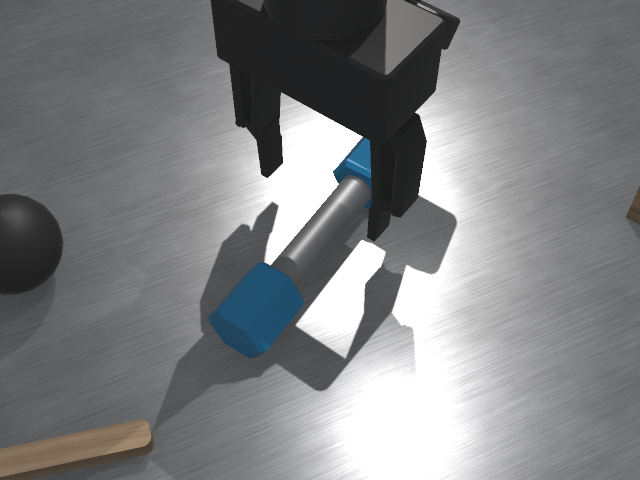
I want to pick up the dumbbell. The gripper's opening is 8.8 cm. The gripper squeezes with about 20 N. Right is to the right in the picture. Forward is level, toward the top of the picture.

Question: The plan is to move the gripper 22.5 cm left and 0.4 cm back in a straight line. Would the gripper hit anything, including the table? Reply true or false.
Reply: true
